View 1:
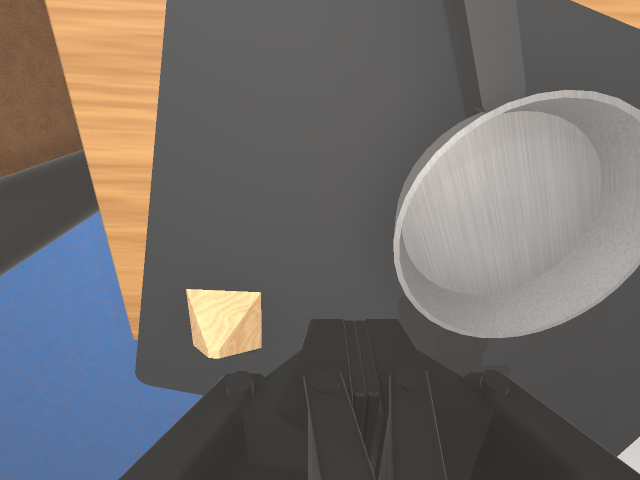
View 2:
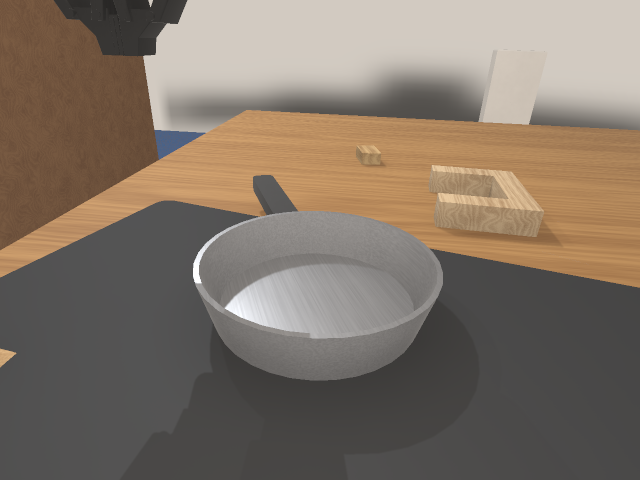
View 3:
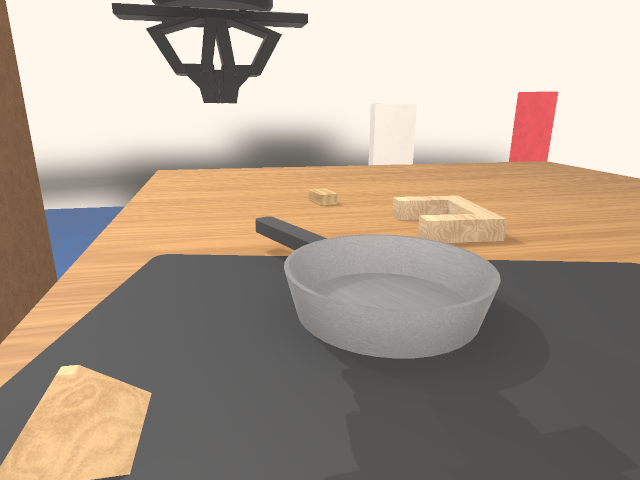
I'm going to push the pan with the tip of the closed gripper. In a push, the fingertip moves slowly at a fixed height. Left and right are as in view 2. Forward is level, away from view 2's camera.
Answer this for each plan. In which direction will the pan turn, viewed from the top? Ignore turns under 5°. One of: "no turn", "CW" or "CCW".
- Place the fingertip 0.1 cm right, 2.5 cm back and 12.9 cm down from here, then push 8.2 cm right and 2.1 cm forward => CW
